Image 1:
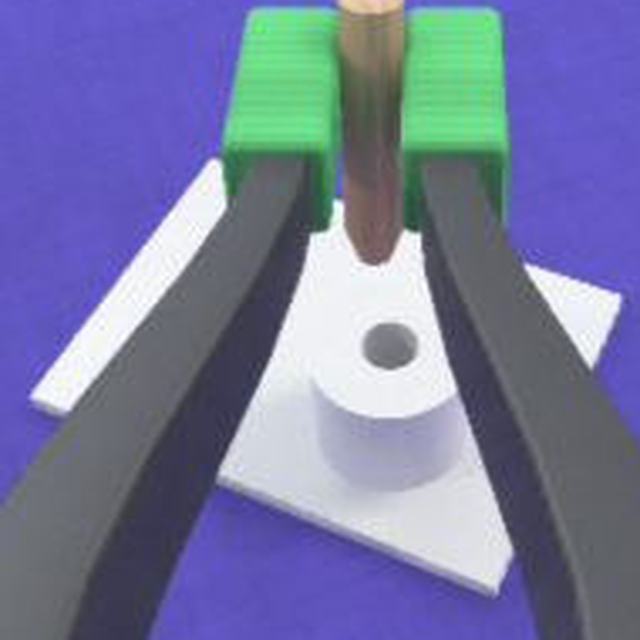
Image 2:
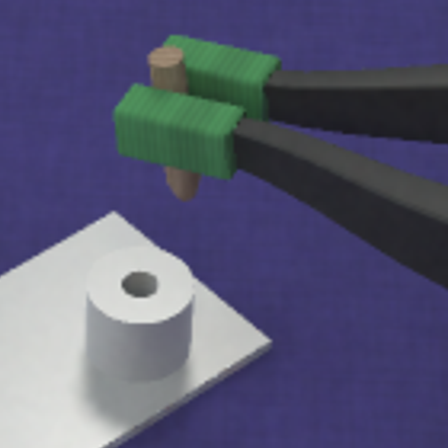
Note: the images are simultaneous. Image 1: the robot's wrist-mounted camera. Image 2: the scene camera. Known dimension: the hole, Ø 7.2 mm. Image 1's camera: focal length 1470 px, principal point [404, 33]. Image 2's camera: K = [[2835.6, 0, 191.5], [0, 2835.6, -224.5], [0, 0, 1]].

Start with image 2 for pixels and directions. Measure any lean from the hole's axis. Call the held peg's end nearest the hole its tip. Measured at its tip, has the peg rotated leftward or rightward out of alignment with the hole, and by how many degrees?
Rightward, 9.1°

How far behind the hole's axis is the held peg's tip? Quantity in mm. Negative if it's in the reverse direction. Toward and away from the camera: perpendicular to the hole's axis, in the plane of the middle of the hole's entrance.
-4.2

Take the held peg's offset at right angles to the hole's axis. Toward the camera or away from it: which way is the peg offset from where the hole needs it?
Toward

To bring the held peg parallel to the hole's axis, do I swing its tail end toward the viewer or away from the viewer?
toward

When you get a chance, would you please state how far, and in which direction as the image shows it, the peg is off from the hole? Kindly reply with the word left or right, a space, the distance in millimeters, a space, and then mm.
right 7.9 mm
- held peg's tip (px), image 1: [374, 254]
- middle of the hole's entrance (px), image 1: [390, 345]
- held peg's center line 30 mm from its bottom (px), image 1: [371, 8]
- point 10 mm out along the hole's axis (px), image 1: [388, 293]
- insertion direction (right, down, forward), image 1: [0.02, 0.75, 0.66]
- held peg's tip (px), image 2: [186, 194]
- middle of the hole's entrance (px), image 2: [140, 284]
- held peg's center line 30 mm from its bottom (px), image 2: [166, 62]
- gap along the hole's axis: 27.5 mm
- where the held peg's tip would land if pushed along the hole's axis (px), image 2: [180, 301]
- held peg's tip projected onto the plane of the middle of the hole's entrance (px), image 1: [381, 407]
